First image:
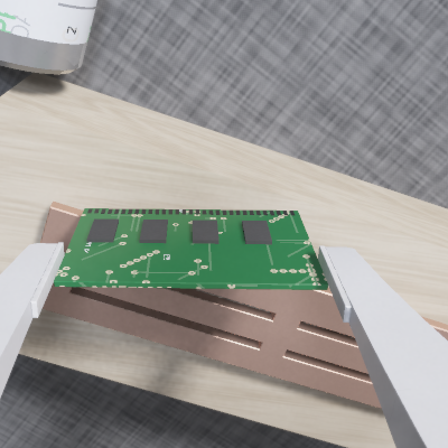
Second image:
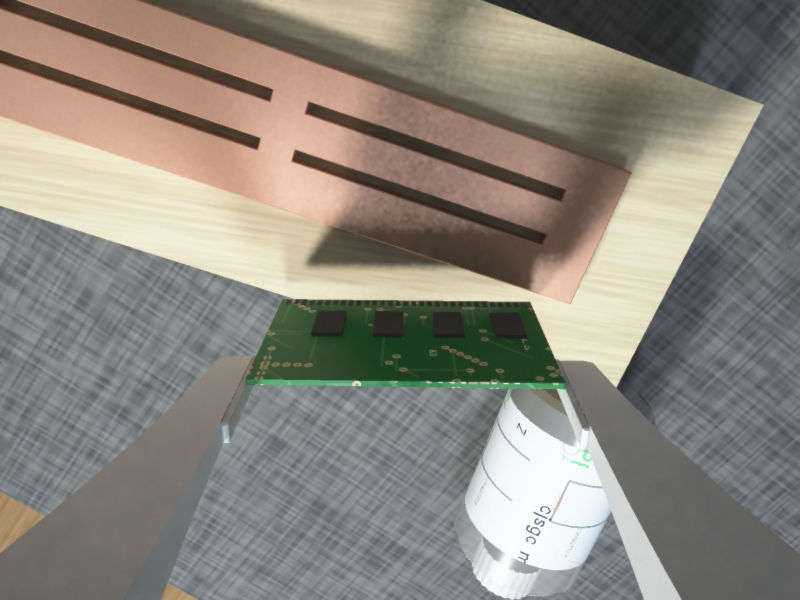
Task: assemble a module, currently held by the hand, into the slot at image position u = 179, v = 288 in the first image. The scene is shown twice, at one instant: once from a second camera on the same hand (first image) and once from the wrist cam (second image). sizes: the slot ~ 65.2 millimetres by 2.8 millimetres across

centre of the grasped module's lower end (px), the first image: (190, 211)
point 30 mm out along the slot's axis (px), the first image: (176, 345)
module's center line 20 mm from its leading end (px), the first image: (190, 241)
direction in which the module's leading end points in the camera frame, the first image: [0.02, -0.37, 0.93]
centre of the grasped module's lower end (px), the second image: (405, 302)
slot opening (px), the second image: (421, 198)
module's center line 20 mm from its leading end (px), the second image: (405, 335)
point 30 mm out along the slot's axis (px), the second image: (423, 232)
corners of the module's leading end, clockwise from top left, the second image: (287, 298), (525, 301), (525, 307), (287, 304)
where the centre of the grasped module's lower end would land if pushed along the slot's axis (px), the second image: (406, 301)
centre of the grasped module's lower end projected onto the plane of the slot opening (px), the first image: (190, 210)
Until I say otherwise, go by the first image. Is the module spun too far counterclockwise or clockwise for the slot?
Counterclockwise
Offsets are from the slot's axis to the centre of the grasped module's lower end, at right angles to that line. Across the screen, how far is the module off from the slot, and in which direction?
2.9 mm to the right
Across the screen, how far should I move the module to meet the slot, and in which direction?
2.9 mm to the left
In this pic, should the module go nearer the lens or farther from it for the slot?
Farther
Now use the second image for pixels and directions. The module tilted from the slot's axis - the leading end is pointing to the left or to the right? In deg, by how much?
0°
